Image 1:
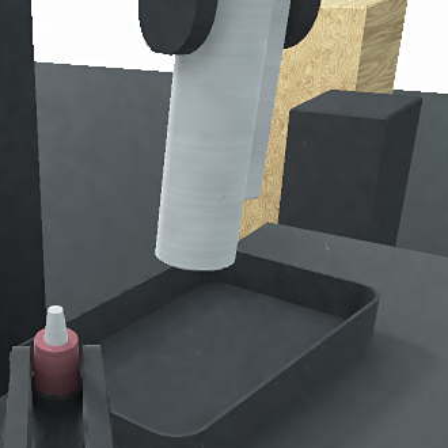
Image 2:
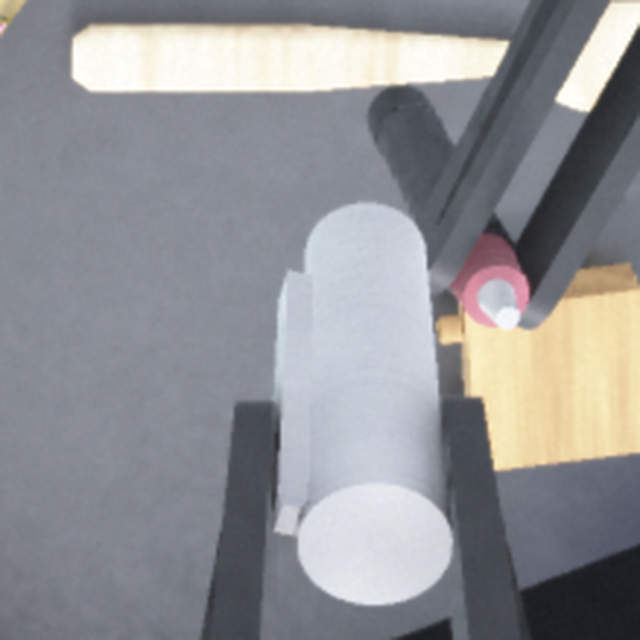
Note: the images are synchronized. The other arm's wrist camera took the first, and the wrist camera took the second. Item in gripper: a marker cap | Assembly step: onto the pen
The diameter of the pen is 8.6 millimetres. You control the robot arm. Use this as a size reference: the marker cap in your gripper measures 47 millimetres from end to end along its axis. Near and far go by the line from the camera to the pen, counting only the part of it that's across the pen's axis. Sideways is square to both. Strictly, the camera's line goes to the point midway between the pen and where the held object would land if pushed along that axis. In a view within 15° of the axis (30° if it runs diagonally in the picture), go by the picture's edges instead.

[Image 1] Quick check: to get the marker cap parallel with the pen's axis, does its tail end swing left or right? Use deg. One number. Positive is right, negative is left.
-2
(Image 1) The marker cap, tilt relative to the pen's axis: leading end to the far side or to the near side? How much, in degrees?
near side, 10°
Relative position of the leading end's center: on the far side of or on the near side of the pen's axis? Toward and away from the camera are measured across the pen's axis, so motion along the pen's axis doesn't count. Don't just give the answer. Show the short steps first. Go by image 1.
Image 1: leading end at x=194, y=257, pen at x=55, y=309
Image 2: leading end at x=365, y=255, pen at x=507, y=318
Let g be the gap along the axis, d the offset away from image 1's camera, and s the offset to the right in image 1
s ≈ 22.3 mm
In image 1 it looks 7.7 mm out along the axis: 0.83 g + 0.56 d - 0.06 s = 7.7
In image 2 it looks -9.6 mm across the axis (right is positive): -0.86 d - 0.52 s = -9.6
Solving: g = 12.5 mm, d = -2.3 mm
Answer: near side
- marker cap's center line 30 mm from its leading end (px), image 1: x=219, y=56
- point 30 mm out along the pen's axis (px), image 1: x=52, y=144
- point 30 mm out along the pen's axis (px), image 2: x=573, y=441
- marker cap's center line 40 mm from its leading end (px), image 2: x=372, y=489
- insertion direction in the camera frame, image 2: [-0.05, -0.44, 0.90]
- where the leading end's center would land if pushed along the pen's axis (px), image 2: x=349, y=213
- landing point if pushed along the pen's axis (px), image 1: x=188, y=321
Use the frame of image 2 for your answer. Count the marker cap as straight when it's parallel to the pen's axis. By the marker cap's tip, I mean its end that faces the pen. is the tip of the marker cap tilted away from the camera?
no
